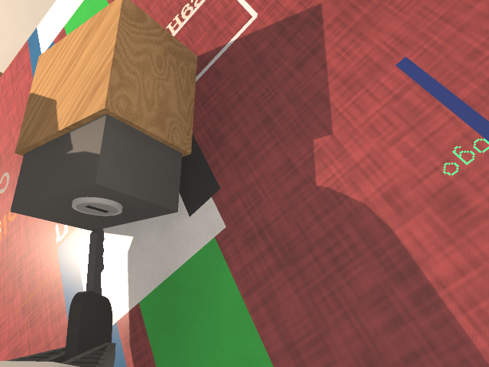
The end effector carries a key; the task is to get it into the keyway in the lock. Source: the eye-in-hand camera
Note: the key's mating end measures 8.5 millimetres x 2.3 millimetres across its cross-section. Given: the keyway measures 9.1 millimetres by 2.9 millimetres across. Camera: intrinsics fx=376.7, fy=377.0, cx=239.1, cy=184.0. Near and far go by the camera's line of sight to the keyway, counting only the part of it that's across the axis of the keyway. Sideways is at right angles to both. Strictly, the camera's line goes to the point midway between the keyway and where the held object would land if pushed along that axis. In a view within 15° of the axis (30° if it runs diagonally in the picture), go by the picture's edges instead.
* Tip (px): (98, 228)
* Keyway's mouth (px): (97, 209)
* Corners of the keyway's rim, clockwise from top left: (83, 206), (88, 205), (110, 211), (105, 212)
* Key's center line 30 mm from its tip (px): (92, 317)
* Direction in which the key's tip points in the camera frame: [-0.09, -0.90, 0.43]
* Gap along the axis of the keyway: 7.4 mm
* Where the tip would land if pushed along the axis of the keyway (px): (101, 209)

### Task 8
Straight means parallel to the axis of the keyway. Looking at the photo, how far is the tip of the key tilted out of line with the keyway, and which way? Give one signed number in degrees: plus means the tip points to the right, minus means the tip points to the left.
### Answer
-4°

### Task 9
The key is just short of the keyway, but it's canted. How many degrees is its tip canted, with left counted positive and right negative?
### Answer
+4°

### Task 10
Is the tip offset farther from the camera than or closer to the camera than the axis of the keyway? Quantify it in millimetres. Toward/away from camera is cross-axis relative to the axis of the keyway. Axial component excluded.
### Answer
Closer, 0.9 mm

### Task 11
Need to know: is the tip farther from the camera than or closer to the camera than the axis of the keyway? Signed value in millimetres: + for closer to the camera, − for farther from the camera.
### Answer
0.9

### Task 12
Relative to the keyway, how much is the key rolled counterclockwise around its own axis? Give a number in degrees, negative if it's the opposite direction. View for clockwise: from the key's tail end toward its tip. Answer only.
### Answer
-34

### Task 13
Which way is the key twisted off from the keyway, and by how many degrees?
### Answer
Clockwise, 34°
